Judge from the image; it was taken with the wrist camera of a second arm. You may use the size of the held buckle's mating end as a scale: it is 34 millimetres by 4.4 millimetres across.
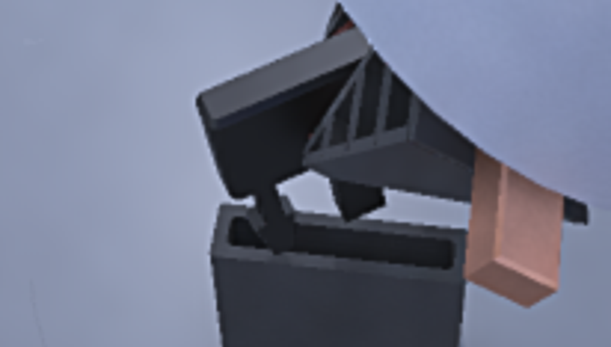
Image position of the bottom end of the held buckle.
[360, 206]
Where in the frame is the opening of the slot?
[340, 242]
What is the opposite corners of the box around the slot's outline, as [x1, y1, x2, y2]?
[225, 215, 456, 270]
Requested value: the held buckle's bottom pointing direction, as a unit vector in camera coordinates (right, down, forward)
[0.17, 0.60, 0.78]
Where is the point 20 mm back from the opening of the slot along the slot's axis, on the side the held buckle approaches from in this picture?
[340, 168]
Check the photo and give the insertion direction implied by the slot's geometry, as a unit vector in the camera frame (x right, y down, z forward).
[0.04, 0.57, 0.82]
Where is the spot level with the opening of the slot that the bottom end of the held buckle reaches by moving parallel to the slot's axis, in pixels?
[360, 223]
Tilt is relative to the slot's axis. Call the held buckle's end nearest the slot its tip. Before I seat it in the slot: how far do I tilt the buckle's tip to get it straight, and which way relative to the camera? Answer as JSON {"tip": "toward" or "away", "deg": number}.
{"tip": "away", "deg": 2}
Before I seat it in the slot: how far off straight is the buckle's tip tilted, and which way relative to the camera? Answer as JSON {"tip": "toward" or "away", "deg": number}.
{"tip": "toward", "deg": 2}
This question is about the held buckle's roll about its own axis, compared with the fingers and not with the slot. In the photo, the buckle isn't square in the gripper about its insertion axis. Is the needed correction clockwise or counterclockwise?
Clockwise
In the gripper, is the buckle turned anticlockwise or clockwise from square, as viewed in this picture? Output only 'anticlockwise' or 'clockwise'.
anticlockwise
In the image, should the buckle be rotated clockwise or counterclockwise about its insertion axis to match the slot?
clockwise
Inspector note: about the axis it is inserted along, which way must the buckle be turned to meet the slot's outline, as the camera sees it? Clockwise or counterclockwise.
clockwise
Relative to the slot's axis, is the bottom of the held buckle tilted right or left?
Right
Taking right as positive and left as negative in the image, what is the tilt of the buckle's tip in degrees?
8°
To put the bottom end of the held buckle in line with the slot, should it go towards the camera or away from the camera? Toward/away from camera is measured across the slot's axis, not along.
Towards
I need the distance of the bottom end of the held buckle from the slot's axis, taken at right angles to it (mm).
5
